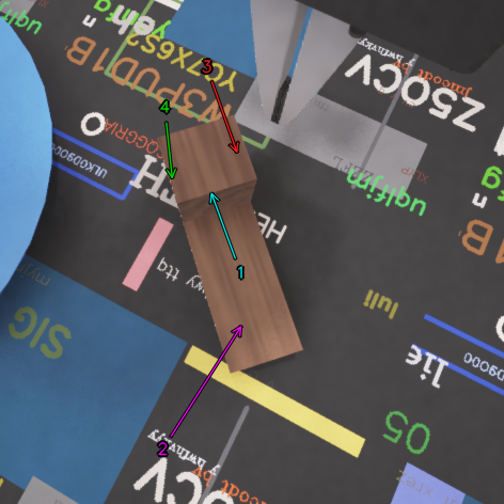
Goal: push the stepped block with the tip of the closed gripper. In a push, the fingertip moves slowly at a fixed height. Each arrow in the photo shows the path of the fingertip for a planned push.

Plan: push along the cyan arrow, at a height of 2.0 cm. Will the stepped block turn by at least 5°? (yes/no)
no

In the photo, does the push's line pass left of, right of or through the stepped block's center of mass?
Through it

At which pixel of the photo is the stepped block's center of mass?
(221, 224)

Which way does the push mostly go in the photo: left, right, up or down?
up

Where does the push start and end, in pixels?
From (235, 258) to (211, 193)
